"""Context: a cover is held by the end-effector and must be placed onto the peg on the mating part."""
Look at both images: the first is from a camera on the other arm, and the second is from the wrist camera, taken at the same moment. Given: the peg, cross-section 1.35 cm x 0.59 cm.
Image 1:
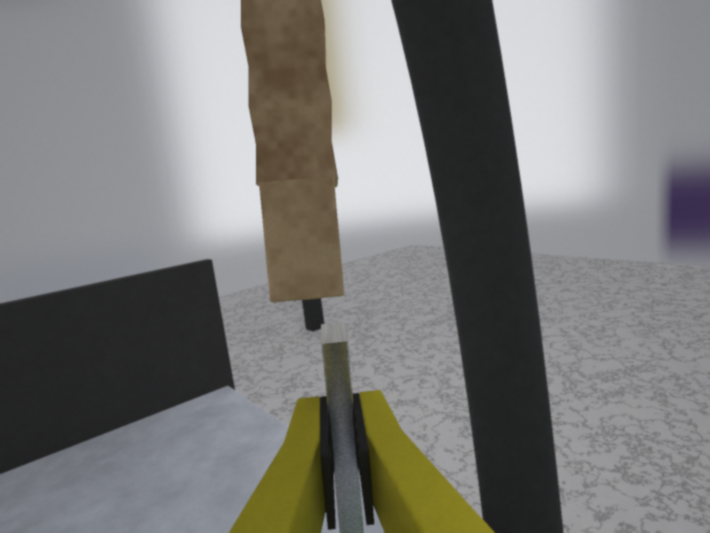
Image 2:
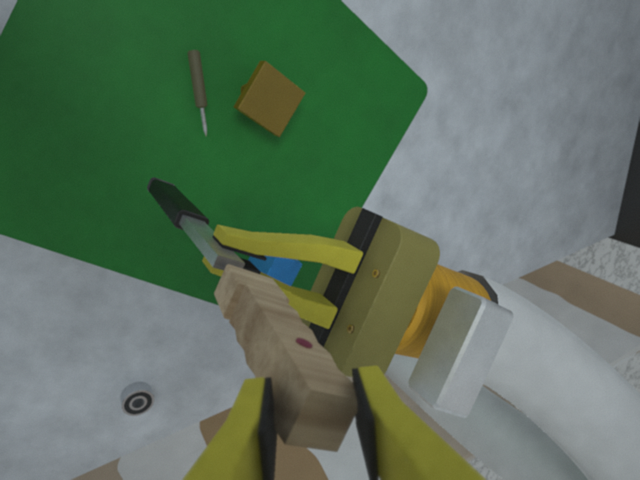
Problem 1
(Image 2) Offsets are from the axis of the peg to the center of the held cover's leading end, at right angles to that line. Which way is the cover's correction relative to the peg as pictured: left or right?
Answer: Left
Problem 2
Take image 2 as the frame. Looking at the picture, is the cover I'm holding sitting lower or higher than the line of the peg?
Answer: lower
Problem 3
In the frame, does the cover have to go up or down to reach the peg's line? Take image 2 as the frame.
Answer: It has to go up in the frame.
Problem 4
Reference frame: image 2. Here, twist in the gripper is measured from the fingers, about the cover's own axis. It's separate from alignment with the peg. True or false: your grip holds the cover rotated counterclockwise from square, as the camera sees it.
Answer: False
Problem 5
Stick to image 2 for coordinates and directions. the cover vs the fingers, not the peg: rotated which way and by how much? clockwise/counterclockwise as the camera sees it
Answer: clockwise, 30.8°
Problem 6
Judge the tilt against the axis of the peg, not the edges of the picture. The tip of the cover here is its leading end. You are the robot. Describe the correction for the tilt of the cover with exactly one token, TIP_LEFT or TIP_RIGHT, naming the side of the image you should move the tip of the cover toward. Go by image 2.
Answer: TIP_LEFT
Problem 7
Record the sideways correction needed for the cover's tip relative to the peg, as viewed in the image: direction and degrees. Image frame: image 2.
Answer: Left, 7.1°
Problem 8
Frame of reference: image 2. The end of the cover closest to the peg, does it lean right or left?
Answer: It leans right.
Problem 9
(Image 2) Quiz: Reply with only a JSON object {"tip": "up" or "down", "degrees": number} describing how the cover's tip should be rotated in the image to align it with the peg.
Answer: {"tip": "up", "degrees": 3.7}
